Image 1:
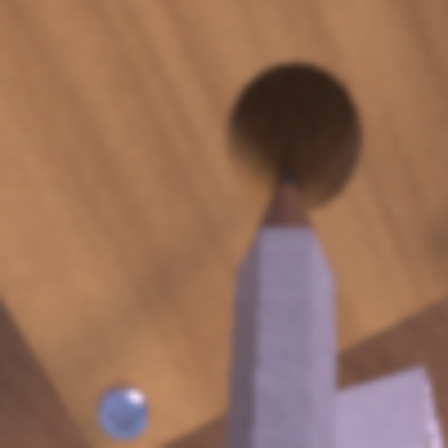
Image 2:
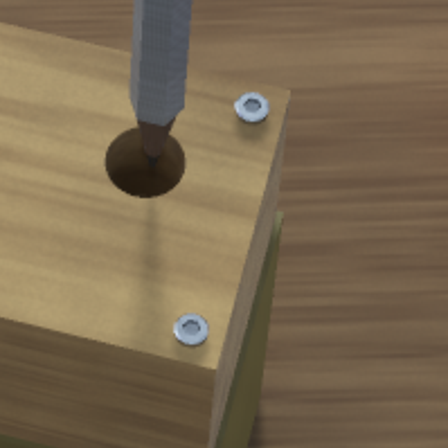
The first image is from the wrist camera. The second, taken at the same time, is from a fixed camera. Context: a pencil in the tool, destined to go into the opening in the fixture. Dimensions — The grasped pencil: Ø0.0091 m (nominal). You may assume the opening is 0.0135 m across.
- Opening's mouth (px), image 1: (293, 140)
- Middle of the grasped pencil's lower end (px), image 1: (286, 175)
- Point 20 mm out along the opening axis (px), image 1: (292, 230)
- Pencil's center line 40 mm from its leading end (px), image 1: (282, 373)
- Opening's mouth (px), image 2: (145, 162)
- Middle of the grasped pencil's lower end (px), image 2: (152, 165)
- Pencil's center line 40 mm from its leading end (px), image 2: (160, 45)
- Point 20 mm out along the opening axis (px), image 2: (148, 104)
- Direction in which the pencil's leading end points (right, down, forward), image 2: [0.02, 0.51, 0.86]
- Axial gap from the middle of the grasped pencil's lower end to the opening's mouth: 3 mm
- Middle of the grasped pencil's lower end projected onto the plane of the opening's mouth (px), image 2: (152, 172)
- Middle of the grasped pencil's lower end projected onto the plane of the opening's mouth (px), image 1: (286, 164)
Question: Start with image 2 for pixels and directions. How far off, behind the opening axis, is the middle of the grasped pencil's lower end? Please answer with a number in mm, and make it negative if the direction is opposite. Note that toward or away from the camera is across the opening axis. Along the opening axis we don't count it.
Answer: -2
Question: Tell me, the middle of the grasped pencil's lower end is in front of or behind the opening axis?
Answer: In front
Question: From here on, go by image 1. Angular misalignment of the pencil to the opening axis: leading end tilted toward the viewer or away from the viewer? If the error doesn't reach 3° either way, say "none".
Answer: none
